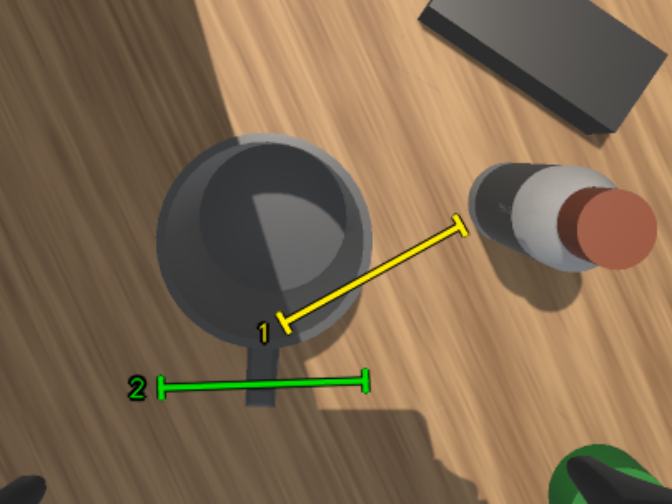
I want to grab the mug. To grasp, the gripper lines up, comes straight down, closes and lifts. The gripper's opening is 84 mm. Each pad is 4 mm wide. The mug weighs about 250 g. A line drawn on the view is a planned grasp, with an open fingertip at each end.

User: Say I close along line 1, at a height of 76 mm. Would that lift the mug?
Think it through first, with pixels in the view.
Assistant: Open fingertips: (283, 323) and (460, 225)
Way in: a finger hits the mug at (273, 339).
Answer: No.
